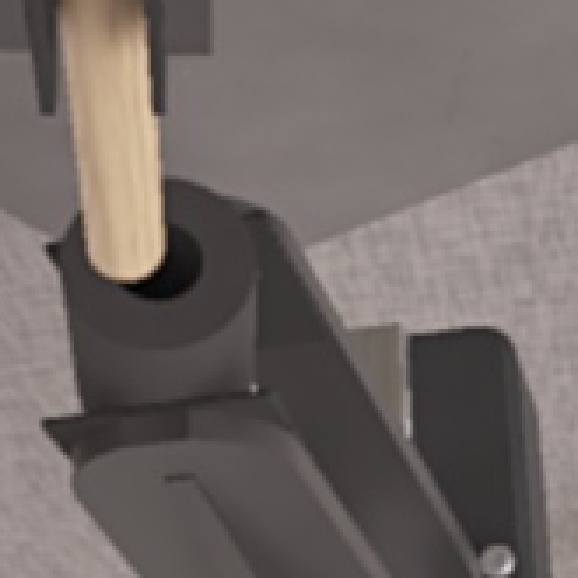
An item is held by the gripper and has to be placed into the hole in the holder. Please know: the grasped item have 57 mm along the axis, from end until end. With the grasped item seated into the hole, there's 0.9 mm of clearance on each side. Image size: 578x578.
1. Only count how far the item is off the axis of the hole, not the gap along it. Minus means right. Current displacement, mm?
3 mm
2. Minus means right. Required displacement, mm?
-3 mm
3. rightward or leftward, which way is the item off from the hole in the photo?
leftward
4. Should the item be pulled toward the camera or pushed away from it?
pushed
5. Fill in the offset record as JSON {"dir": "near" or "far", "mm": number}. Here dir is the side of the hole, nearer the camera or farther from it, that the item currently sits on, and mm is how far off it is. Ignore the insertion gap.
{"dir": "near", "mm": 3}
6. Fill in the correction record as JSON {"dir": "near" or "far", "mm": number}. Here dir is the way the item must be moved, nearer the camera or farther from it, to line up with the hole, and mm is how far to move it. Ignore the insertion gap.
{"dir": "far", "mm": 3}
